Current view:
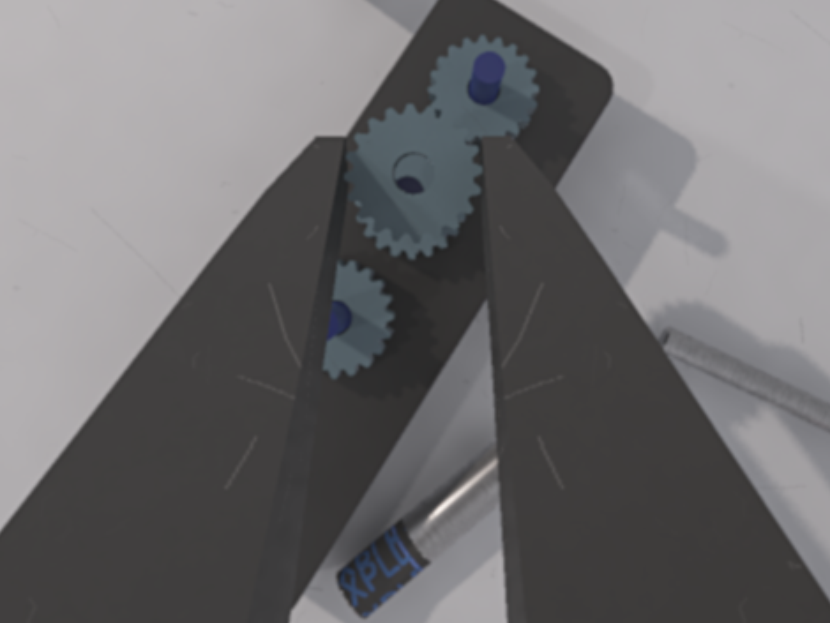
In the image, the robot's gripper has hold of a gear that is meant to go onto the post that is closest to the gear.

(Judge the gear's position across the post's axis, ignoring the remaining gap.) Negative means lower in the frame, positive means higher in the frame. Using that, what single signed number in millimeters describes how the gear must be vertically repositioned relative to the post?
-2.6 mm

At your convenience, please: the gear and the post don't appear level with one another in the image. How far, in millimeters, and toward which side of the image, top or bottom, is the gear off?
Toward the top, 2.6 mm

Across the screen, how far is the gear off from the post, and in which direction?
1.4 mm to the right

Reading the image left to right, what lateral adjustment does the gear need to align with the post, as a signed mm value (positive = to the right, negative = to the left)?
-1.4 mm

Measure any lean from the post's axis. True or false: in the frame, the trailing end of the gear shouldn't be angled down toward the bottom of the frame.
True

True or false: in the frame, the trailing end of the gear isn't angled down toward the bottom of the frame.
False

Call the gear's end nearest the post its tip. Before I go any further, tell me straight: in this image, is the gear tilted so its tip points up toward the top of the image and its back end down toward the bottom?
Yes
